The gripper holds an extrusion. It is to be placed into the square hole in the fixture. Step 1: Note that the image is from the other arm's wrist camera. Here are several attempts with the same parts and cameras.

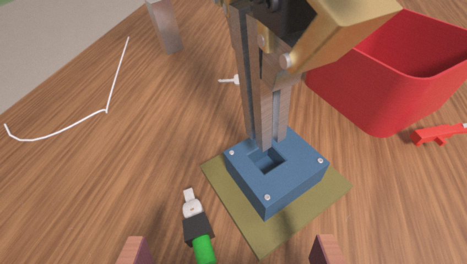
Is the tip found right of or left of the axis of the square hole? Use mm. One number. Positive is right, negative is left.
-2
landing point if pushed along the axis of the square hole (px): (264, 157)

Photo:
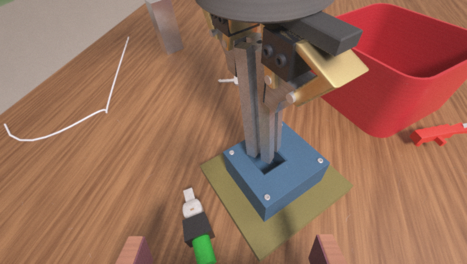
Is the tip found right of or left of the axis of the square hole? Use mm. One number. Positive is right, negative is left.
-2
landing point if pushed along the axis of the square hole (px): (263, 154)

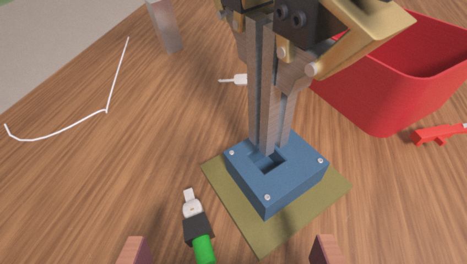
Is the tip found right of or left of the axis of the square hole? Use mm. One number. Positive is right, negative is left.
0
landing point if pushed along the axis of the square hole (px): (266, 157)

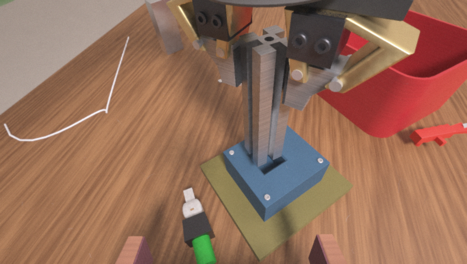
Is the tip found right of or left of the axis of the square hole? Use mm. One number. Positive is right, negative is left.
-3
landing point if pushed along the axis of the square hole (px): (262, 160)

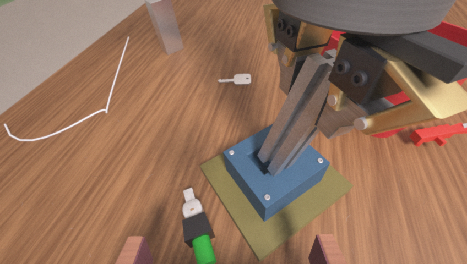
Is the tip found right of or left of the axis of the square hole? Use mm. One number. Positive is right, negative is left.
7
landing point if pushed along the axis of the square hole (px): (274, 163)

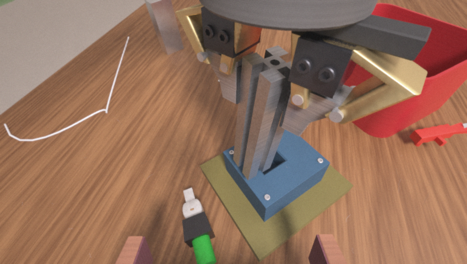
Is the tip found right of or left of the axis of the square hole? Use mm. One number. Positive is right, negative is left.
-11
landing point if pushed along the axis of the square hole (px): (251, 169)

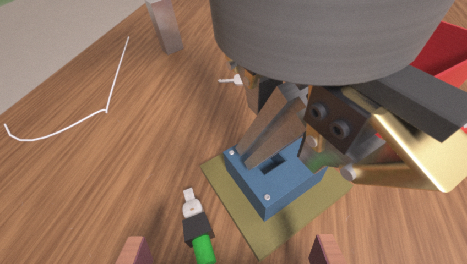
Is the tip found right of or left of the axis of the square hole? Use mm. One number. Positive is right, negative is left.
-11
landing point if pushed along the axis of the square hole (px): (252, 161)

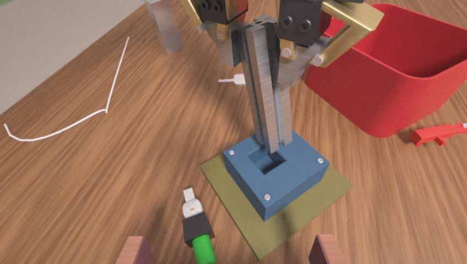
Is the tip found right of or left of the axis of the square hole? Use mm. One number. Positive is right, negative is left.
5
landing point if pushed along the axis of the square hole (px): (273, 149)
